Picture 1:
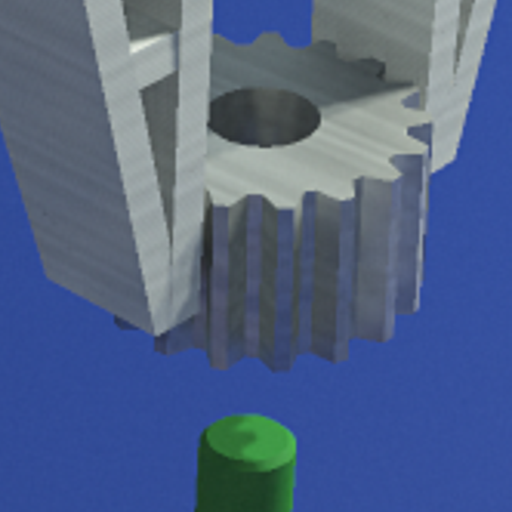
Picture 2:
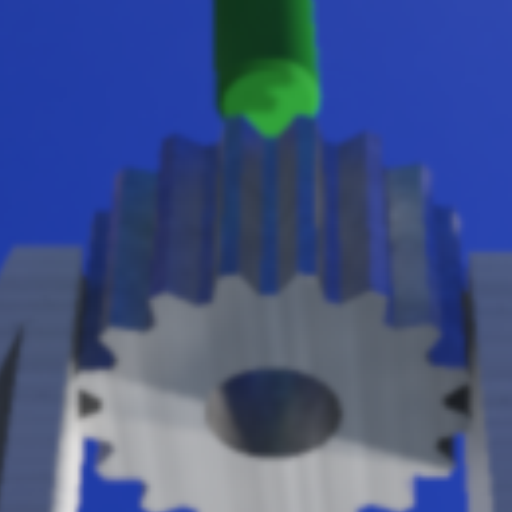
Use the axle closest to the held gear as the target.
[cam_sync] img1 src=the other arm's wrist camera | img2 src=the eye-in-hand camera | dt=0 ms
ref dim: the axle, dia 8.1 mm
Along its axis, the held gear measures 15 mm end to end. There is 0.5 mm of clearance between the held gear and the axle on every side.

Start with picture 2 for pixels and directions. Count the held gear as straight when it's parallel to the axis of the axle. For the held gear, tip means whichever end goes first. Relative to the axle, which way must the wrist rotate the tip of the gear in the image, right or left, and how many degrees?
Left, 3 degrees
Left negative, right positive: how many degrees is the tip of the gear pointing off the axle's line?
3°
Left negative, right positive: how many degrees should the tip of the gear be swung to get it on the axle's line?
-3°
